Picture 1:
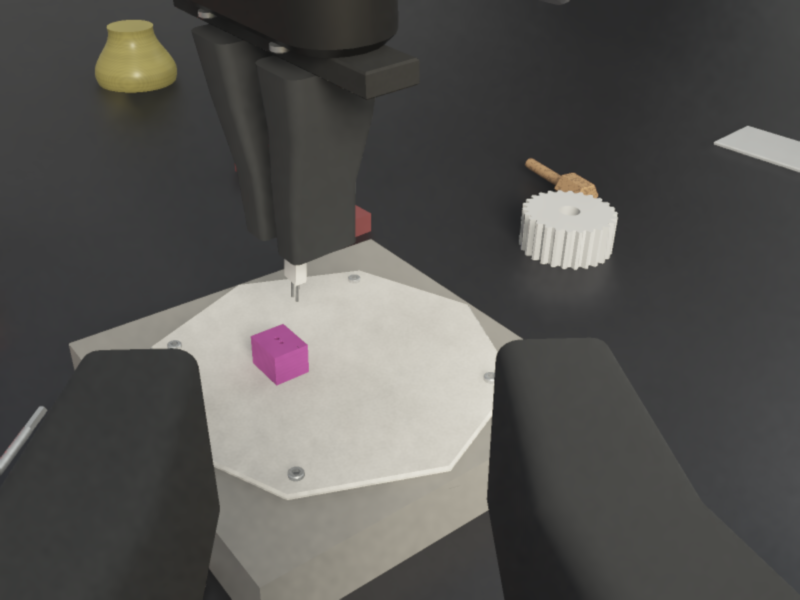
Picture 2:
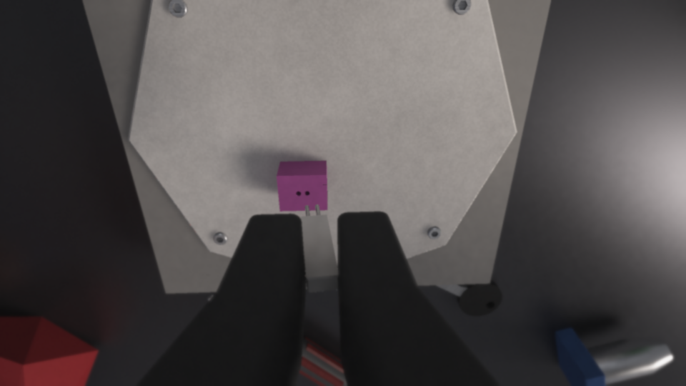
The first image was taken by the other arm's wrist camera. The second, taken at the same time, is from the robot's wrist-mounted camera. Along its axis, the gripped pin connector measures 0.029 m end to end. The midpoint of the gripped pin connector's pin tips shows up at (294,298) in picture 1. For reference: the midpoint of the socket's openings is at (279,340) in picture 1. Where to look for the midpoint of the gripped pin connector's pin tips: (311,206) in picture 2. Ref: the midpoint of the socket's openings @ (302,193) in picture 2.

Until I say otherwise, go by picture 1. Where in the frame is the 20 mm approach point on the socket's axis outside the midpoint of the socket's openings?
(275,283)
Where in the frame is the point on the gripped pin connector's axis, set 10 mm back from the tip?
(295,270)
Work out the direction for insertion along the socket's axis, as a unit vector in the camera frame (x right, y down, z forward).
[-0.02, 0.84, 0.54]
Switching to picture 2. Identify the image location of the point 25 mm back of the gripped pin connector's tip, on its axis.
(321,270)
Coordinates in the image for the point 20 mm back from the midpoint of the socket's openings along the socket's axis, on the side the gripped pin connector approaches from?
(298,232)
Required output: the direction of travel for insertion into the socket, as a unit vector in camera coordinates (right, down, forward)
[-0.04, -0.47, 0.88]
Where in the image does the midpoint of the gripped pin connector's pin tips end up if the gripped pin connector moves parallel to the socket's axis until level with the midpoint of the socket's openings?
(313,180)
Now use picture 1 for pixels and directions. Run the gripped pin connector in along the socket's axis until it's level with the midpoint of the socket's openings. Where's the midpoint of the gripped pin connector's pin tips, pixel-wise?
(296,340)
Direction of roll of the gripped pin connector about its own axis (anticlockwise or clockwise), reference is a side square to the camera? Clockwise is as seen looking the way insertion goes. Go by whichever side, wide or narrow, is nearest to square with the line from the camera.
Anticlockwise
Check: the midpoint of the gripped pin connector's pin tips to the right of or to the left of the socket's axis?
Right
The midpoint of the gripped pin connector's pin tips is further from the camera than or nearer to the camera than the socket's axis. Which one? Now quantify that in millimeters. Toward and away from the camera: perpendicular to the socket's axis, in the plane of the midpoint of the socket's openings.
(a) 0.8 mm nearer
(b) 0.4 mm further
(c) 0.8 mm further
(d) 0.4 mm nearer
a
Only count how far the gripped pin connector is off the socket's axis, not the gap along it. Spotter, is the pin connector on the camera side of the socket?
Yes
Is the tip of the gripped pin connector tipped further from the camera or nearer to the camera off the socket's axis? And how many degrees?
Further, 5 degrees
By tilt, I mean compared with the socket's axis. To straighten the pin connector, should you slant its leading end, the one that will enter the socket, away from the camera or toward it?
toward
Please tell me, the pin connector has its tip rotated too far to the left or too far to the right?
Too far to the left.
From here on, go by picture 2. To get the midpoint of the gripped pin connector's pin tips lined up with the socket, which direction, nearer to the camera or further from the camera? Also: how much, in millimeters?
Further, 4.6 mm
